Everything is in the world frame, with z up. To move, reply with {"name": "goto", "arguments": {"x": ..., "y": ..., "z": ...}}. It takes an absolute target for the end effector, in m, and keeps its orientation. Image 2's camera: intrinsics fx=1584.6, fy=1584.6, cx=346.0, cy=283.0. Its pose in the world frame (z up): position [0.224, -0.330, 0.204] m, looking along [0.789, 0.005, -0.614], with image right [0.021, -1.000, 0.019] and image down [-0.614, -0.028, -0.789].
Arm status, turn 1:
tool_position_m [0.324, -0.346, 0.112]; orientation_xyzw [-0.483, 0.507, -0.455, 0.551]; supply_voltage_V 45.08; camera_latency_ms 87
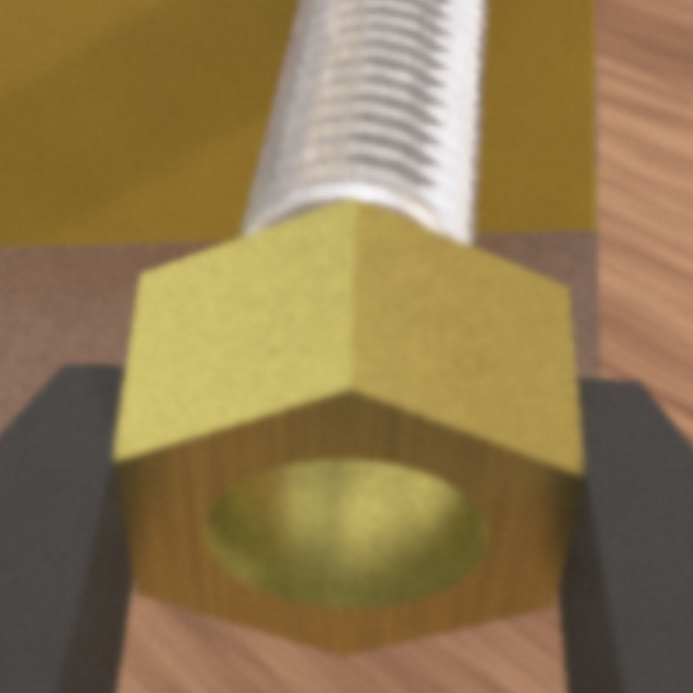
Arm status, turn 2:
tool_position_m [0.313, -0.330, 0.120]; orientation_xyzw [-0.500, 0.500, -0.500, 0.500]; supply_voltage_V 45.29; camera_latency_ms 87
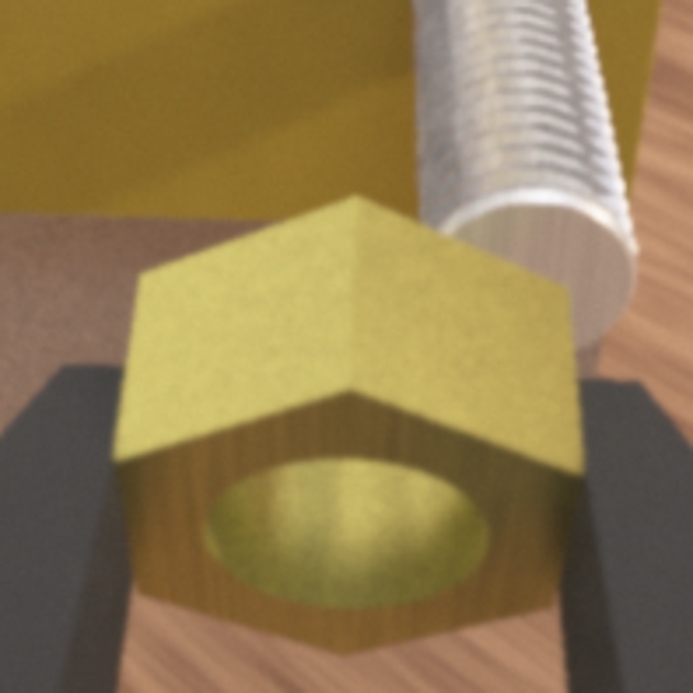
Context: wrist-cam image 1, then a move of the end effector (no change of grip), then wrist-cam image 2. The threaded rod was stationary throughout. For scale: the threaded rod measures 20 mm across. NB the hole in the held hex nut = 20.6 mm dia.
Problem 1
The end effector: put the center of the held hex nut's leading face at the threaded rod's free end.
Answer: {"name": "goto", "arguments": {"x": 0.330, "y": -0.346, "z": 0.115}}
